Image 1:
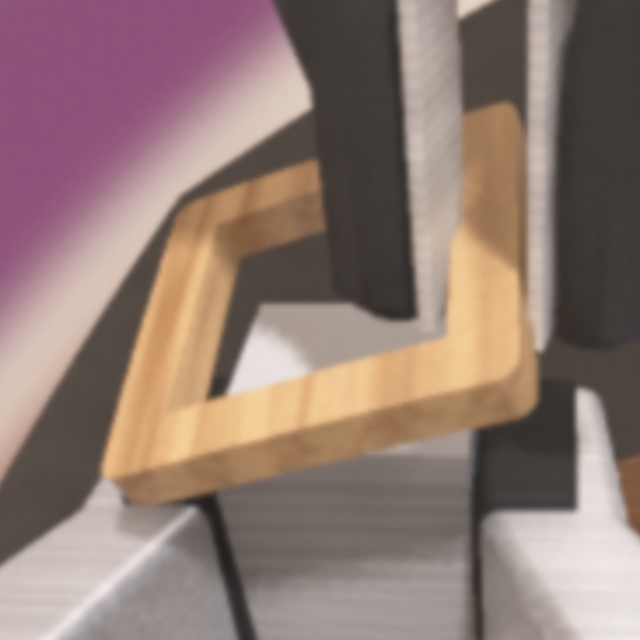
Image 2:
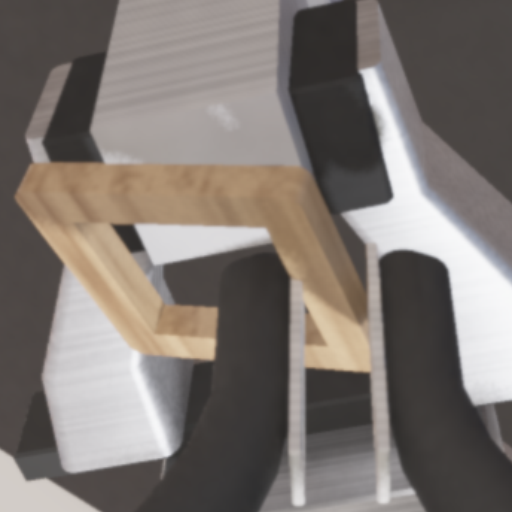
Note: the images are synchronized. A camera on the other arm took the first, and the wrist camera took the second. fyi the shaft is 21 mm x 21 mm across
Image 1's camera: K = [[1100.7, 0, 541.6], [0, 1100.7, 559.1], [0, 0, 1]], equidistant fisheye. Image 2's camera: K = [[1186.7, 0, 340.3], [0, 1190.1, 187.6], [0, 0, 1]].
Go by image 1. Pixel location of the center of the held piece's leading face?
(338, 309)

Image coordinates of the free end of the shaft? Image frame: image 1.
(353, 372)

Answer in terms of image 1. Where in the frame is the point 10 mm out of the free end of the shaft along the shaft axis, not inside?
(341, 273)

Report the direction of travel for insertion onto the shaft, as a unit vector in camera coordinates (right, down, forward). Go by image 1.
[-0.01, 0.68, 0.73]

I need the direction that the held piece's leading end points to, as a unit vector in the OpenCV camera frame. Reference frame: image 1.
[0.29, 0.53, 0.80]

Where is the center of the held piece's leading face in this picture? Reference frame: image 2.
(215, 254)

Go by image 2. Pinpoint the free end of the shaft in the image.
(211, 183)

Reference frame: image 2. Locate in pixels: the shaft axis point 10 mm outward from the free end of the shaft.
(205, 244)

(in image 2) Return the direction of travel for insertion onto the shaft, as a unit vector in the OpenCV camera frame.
[-0.02, -0.65, 0.76]

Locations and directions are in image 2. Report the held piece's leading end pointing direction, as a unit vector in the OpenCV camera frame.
[0.23, -0.79, 0.57]

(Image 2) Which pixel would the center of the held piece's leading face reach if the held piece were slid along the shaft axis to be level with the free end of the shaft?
(220, 202)

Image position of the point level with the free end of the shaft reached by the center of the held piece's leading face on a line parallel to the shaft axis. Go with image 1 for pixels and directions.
(349, 394)

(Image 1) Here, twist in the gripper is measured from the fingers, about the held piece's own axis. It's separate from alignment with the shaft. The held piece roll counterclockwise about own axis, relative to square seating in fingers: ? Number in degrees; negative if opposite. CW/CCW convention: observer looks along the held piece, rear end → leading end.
16

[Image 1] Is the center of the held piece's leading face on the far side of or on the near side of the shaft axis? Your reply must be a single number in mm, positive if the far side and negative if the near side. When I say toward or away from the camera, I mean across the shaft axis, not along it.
-2.9

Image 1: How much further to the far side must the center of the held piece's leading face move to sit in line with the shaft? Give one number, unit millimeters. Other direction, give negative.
2.9

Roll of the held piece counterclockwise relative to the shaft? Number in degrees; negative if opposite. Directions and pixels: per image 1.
1

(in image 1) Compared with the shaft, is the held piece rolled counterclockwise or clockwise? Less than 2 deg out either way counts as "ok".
ok

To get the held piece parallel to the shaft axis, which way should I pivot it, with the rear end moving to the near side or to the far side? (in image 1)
far side

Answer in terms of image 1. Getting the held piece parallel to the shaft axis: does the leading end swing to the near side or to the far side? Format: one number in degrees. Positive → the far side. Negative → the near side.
-5

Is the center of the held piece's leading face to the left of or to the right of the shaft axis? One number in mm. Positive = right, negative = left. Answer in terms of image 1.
-0.6

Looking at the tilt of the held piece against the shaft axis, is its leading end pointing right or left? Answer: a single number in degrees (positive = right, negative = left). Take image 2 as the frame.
13

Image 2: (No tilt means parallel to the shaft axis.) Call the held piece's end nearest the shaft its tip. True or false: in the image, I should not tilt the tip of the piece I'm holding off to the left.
False
